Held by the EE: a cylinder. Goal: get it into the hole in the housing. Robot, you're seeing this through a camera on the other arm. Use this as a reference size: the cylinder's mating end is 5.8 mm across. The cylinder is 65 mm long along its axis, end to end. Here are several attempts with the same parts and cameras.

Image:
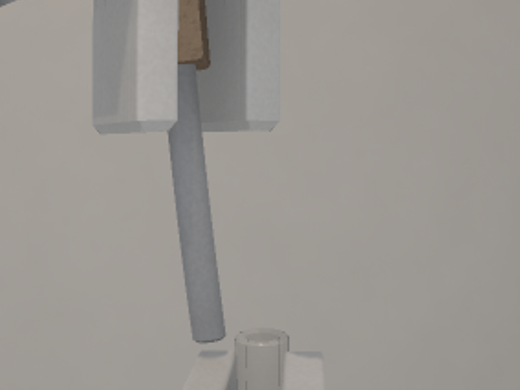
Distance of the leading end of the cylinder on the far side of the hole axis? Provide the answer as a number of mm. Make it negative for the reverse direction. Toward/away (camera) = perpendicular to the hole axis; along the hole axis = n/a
-6
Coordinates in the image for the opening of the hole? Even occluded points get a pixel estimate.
(261, 335)
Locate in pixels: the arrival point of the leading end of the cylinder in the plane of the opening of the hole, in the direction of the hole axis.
(209, 347)
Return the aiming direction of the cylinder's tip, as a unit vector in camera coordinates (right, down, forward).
[0.11, 0.99, 0.08]

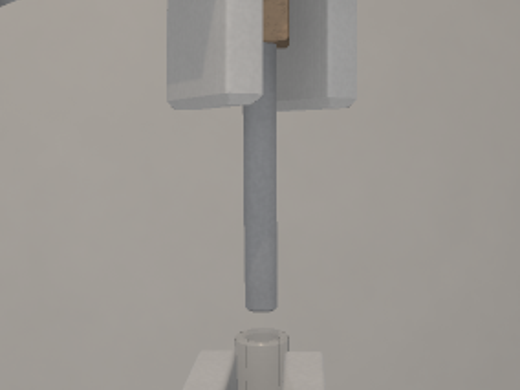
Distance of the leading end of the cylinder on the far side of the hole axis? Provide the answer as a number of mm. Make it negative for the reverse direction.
0
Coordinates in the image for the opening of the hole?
(261, 335)
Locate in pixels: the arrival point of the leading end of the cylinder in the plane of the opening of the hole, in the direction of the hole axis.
(261, 335)
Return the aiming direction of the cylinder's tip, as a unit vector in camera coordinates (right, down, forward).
[0.00, 0.99, 0.16]

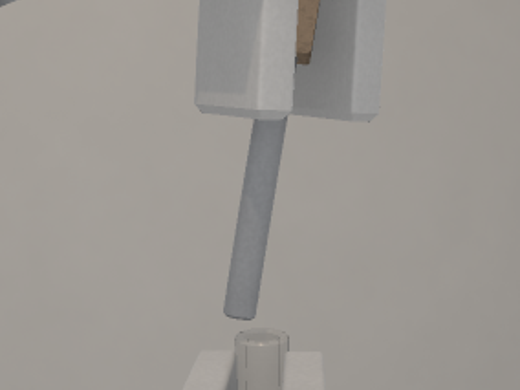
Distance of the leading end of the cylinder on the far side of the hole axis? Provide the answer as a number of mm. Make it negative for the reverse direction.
-2
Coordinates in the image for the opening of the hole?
(261, 335)
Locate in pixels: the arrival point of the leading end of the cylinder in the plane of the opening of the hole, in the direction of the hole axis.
(239, 339)
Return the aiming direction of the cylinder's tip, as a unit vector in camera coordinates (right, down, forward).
[-0.16, 0.99, 0.05]

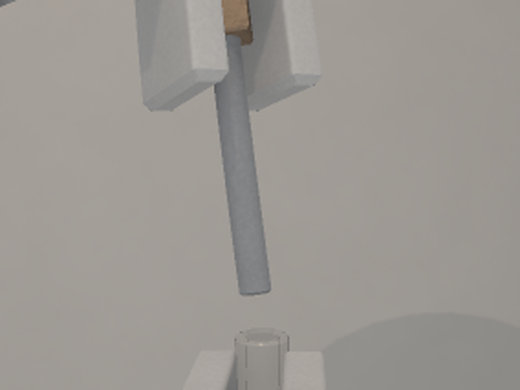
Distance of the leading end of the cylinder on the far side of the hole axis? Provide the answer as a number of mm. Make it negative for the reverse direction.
-1
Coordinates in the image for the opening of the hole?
(261, 335)
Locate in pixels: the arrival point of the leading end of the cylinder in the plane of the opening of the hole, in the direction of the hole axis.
(256, 336)
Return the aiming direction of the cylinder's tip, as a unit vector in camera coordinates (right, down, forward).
[0.13, 0.99, 0.00]

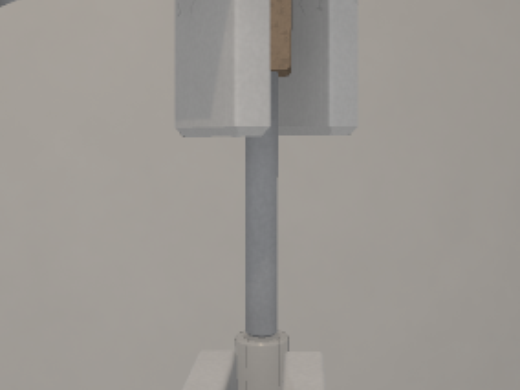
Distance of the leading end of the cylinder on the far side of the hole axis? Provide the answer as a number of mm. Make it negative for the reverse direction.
0
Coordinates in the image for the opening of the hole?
(261, 335)
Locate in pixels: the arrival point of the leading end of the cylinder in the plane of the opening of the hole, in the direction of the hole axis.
(261, 335)
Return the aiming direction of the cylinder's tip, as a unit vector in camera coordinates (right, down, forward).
[-0.01, 0.99, 0.12]

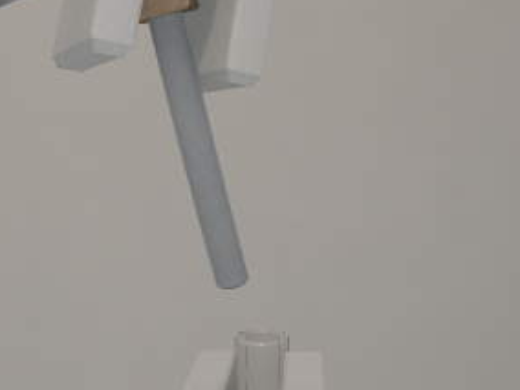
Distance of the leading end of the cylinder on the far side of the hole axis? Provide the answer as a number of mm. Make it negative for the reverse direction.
-2
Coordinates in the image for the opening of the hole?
(261, 335)
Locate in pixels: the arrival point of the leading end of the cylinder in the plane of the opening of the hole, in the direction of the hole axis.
(234, 340)
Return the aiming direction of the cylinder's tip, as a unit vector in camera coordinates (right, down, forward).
[0.21, 0.93, 0.31]

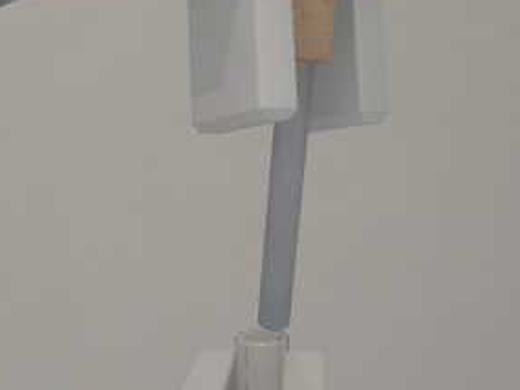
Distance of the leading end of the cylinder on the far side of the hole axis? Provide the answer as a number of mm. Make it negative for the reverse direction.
0
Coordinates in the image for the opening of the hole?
(261, 335)
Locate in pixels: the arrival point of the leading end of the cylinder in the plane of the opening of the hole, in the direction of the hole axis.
(273, 335)
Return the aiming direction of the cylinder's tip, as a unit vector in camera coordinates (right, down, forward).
[-0.10, 0.95, 0.29]

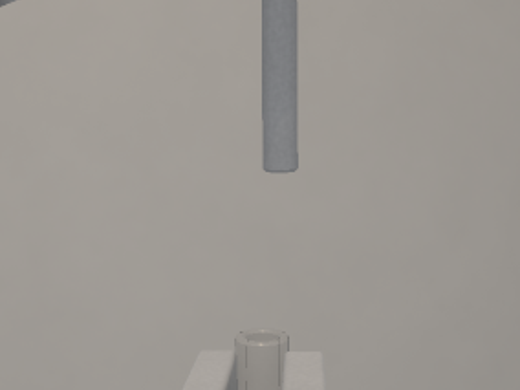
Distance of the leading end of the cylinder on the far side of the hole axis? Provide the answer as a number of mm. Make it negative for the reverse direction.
-6
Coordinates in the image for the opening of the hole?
(261, 335)
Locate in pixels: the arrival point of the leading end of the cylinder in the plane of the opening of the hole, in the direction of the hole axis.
(281, 345)
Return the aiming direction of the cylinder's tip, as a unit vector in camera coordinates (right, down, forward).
[0.01, 0.98, 0.21]
